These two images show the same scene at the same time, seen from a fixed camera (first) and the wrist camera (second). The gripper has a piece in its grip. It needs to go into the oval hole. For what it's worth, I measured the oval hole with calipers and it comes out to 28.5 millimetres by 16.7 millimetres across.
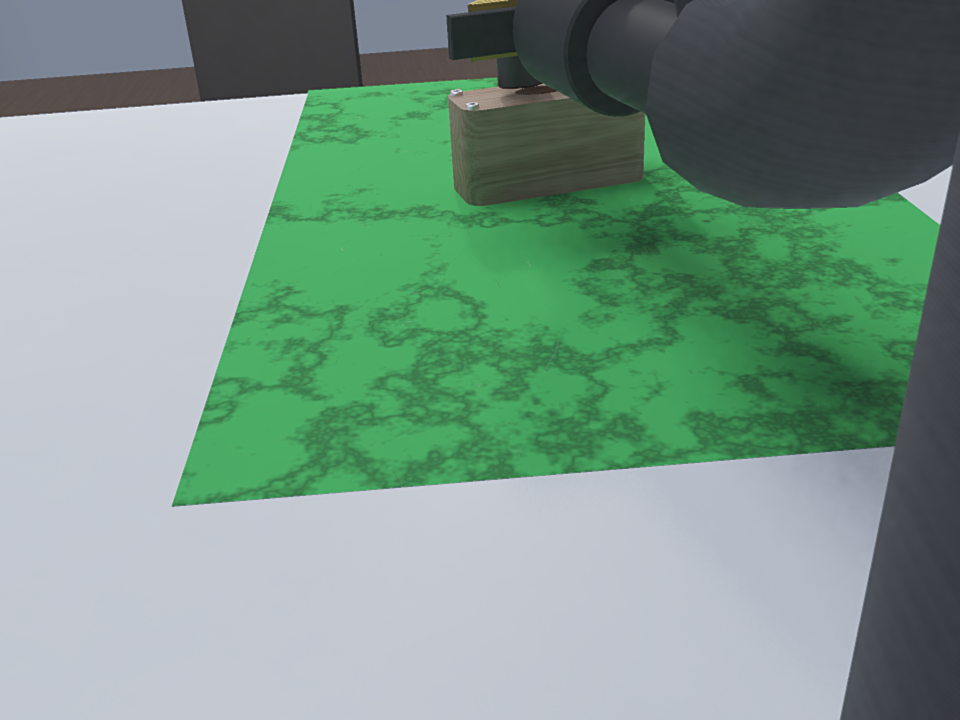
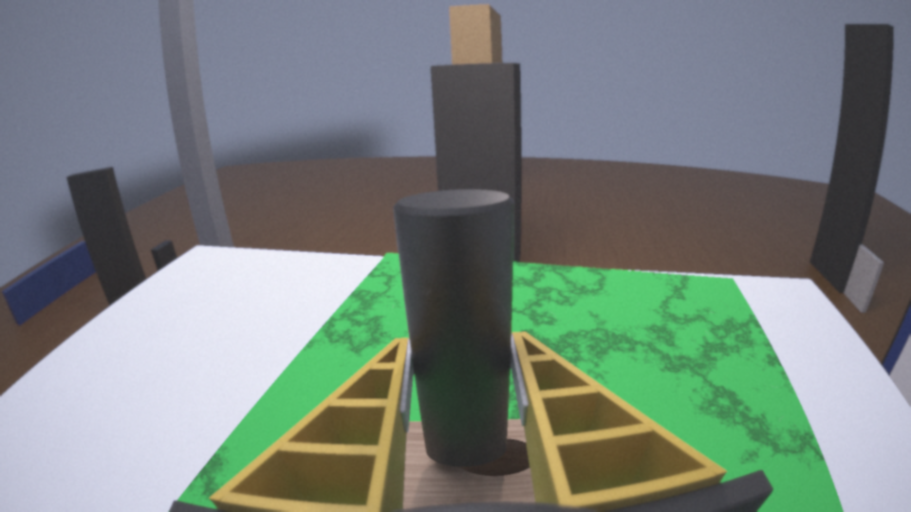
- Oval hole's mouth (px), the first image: x=540, y=89
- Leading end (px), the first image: x=522, y=85
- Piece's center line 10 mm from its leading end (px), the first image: x=521, y=65
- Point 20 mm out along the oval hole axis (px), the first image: x=539, y=50
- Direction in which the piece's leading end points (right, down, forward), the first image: [0.05, 0.87, 0.49]
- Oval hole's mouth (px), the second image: x=496, y=456
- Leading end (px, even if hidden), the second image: x=466, y=450
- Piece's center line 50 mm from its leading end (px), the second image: x=460, y=331
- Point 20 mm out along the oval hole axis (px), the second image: x=498, y=418
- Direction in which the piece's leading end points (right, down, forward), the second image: [0.05, 0.90, 0.44]
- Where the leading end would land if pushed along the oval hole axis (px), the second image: x=466, y=457
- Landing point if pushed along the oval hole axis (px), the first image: x=522, y=92
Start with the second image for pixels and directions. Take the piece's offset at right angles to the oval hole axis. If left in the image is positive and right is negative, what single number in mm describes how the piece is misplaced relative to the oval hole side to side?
+10.2 mm
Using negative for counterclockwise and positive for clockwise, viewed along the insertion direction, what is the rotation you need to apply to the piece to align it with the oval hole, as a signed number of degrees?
+3°
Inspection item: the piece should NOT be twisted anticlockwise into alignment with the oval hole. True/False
True
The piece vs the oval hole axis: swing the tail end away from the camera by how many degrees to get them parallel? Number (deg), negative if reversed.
0
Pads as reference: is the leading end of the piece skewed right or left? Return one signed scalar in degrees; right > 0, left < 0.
0
